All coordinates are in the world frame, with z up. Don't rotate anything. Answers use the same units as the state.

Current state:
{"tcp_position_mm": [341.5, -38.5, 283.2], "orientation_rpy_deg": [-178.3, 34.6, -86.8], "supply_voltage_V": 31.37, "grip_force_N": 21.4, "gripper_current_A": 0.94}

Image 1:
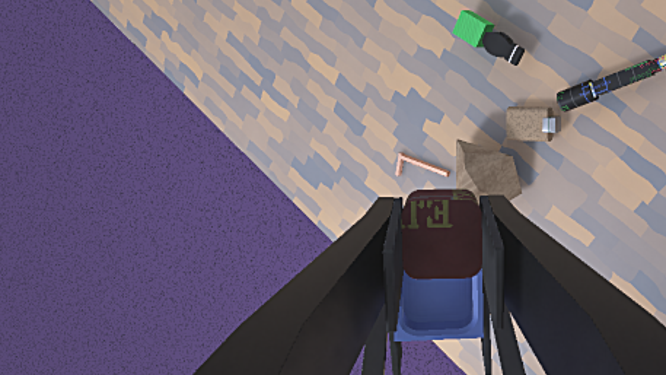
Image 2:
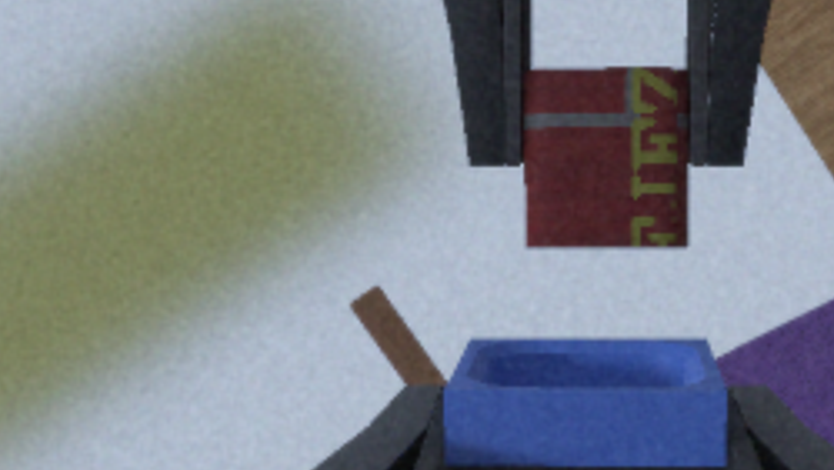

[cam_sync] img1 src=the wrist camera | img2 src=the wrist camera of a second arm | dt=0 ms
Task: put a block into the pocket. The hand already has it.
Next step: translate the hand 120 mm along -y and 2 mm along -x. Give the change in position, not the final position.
[-2.0, -120.0, 0.0]
